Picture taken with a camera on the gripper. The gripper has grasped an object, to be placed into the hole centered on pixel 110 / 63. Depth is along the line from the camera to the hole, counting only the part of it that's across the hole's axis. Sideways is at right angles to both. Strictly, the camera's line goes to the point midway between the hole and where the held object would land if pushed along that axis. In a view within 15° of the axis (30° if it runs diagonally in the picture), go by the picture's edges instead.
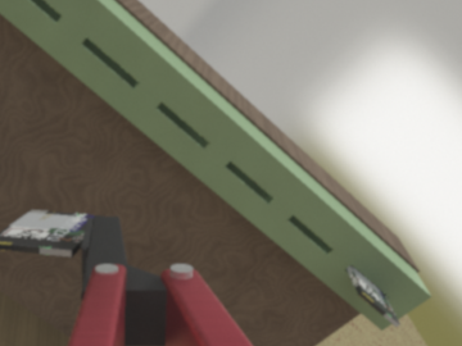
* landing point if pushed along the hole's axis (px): [94, 150]
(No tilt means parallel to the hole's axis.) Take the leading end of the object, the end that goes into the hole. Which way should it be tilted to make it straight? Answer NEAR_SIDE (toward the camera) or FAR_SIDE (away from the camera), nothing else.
NEAR_SIDE
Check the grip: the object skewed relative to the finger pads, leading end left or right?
right
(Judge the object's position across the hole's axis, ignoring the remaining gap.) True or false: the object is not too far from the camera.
False
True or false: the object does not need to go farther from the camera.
True
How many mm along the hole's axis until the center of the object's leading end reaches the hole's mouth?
Can't tell exactly from nearly end-on: probably 39 to 62 mm. A look from the side would settle it.
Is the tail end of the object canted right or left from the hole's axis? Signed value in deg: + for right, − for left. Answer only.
-11.8
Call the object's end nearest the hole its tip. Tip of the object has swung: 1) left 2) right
2
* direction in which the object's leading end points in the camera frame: [0.21, -0.31, 0.93]
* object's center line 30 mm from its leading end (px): [31, 247]
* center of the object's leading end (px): [68, 215]
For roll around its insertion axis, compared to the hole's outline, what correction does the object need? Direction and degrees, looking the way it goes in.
Clockwise 40.3°
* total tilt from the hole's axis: 13.6 degrees
